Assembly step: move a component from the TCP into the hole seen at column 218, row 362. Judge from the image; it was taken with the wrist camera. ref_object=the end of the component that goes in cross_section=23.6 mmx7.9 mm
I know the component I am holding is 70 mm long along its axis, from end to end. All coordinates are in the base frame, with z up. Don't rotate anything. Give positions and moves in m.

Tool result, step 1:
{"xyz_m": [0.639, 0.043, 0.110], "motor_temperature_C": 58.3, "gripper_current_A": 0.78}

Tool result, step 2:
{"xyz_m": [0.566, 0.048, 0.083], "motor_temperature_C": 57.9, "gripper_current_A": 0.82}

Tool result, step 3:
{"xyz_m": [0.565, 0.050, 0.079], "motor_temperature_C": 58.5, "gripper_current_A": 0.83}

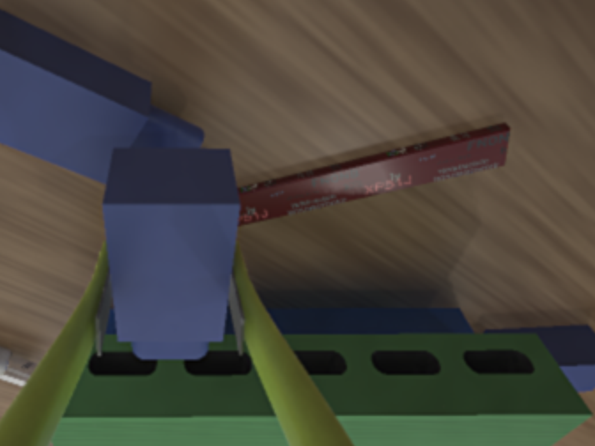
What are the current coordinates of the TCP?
[0.565, 0.050, 0.079]
